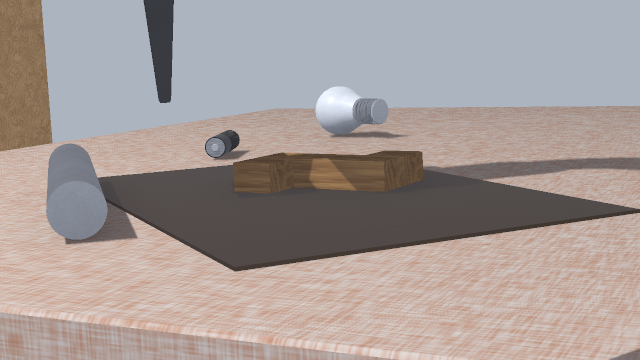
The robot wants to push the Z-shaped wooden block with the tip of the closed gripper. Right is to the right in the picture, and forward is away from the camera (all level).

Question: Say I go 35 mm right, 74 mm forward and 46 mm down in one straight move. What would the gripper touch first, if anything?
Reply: Nothing
